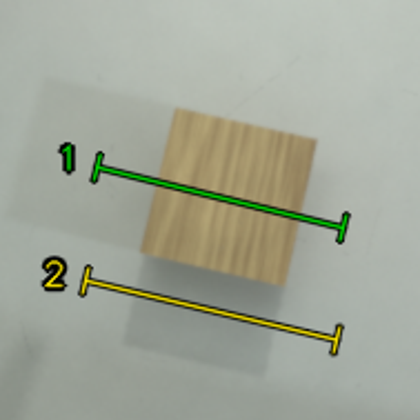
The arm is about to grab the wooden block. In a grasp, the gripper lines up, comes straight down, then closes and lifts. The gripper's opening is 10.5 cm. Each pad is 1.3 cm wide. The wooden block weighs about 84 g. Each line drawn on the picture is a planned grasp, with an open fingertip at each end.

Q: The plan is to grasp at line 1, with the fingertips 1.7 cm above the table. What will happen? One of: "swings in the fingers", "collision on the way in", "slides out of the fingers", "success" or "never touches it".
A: success
